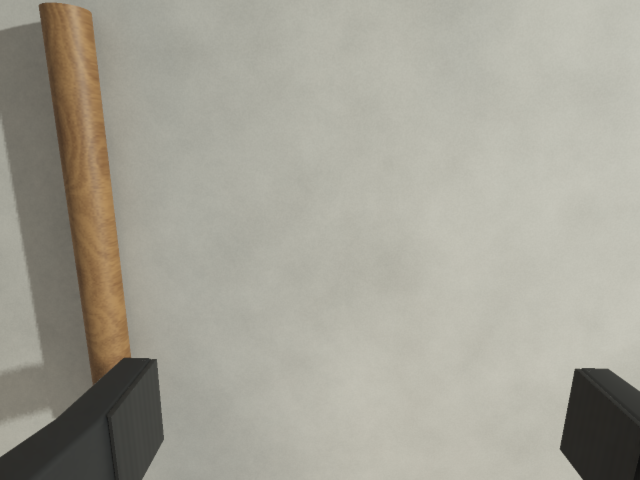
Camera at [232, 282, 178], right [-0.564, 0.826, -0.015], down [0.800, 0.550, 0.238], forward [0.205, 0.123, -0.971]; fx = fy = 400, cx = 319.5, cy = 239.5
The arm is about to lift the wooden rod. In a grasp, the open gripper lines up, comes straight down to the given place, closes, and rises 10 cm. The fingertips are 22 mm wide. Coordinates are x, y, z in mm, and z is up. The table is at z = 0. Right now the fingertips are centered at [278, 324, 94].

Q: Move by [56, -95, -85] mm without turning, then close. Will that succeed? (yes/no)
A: yes

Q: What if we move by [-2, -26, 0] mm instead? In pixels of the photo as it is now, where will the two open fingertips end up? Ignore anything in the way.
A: [67, 337] and [487, 346]

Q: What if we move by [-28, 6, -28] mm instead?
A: [262, 282] and [591, 289]

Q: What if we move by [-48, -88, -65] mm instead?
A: [82, 57] and [361, 61]
